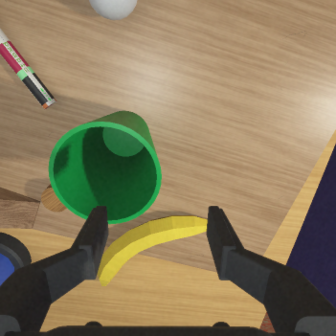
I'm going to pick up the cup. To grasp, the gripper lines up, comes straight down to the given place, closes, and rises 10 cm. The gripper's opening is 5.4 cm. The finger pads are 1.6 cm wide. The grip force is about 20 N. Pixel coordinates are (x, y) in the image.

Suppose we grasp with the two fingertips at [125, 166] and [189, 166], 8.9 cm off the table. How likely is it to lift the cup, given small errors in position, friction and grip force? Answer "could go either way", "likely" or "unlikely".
likely
